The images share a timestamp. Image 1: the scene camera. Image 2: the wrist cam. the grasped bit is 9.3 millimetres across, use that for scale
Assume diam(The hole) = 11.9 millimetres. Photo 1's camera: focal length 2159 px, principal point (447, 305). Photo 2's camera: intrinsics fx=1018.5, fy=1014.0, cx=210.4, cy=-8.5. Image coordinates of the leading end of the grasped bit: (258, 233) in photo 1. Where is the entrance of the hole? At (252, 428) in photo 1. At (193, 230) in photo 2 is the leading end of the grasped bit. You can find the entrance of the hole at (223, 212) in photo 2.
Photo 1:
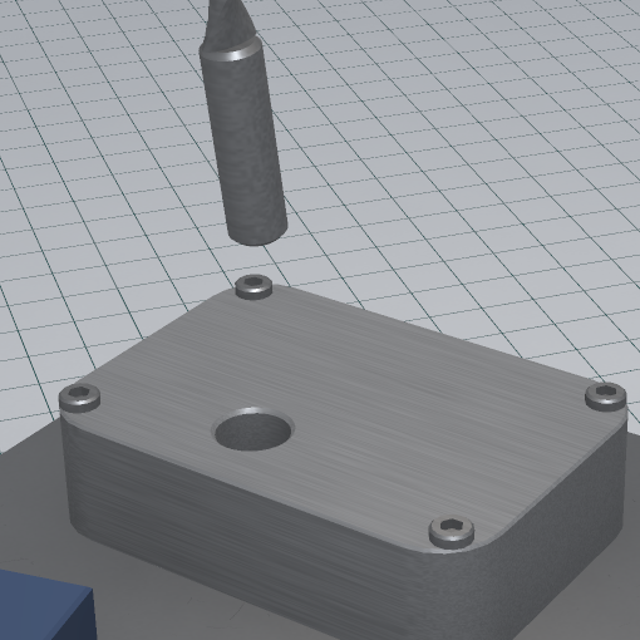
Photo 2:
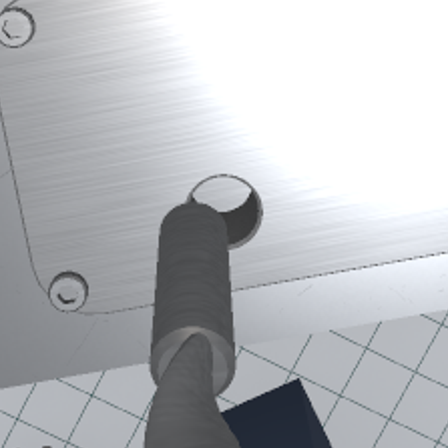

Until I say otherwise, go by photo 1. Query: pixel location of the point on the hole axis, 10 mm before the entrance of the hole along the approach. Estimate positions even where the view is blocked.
(250, 373)
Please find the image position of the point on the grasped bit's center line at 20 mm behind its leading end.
(241, 118)
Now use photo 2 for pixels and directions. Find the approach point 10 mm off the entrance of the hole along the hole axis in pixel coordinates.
(225, 233)
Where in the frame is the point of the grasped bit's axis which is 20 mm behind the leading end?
(193, 307)
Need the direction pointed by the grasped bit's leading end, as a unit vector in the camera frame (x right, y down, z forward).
[-0.02, -0.23, 0.97]
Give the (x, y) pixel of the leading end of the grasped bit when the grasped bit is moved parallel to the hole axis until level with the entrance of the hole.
(193, 170)
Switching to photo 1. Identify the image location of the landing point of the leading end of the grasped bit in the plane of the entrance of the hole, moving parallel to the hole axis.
(265, 400)
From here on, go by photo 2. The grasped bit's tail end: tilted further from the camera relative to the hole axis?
yes
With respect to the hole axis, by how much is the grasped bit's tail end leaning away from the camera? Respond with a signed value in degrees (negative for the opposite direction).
7
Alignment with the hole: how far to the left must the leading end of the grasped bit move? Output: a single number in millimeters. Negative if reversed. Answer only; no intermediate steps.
-5
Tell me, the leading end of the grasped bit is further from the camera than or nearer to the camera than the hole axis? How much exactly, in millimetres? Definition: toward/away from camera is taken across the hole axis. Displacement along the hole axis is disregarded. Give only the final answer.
8 mm nearer
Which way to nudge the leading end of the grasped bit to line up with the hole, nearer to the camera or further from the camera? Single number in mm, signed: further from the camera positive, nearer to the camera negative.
8
